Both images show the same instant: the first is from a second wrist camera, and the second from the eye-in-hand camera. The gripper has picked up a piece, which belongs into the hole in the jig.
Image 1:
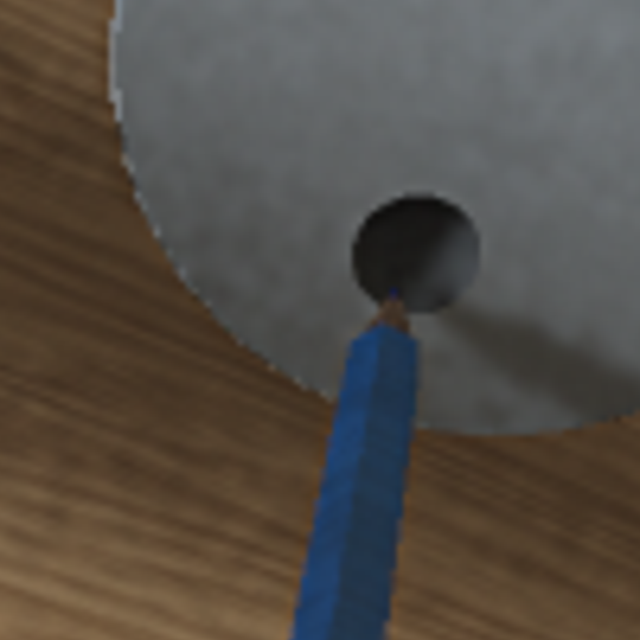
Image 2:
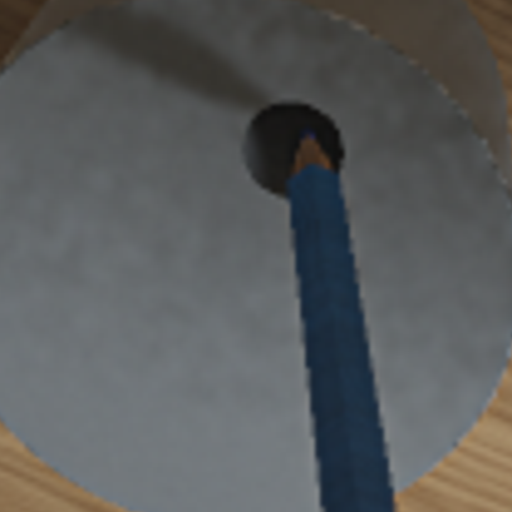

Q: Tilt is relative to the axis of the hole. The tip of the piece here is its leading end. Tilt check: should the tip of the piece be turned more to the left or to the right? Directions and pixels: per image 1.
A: left
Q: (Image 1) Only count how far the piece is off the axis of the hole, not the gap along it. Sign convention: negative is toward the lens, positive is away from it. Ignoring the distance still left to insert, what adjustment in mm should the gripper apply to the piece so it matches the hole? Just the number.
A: -2.9
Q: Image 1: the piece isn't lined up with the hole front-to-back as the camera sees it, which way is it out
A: back, away from the camera
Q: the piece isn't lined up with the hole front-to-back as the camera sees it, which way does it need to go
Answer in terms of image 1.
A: forward, toward the camera
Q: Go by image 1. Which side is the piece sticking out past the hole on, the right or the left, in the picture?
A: left
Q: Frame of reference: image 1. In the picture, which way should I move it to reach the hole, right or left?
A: right
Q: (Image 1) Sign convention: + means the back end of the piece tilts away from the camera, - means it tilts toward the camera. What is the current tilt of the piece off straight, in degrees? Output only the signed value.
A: -4.7
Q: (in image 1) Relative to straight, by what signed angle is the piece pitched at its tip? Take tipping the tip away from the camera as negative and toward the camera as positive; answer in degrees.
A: -4.7°
